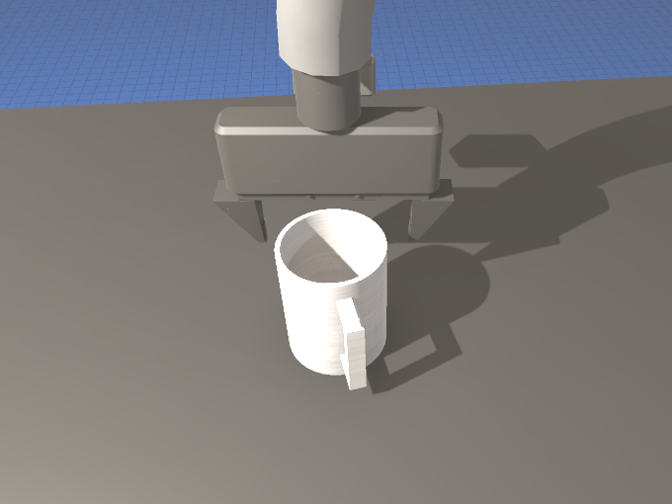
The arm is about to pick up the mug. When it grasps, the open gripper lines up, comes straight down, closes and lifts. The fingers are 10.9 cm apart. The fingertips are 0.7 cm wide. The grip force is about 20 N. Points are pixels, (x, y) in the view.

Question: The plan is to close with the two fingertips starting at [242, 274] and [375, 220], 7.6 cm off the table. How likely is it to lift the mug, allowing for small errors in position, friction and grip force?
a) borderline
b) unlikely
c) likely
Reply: a
